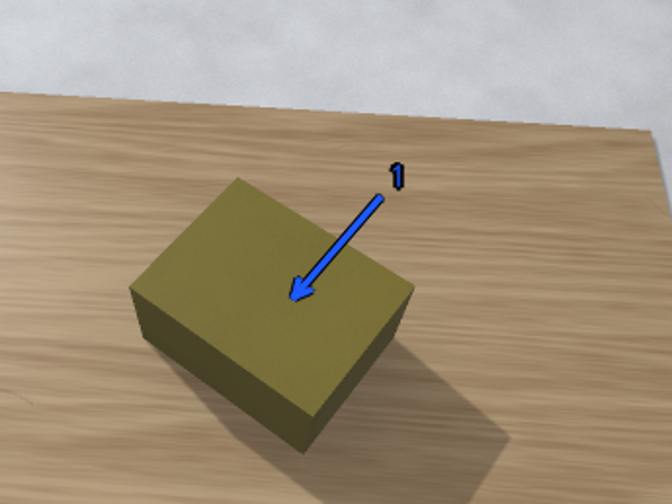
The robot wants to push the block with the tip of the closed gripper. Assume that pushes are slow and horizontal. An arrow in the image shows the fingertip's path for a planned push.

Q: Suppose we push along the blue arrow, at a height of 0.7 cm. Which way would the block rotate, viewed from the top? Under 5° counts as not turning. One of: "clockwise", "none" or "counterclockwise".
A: none
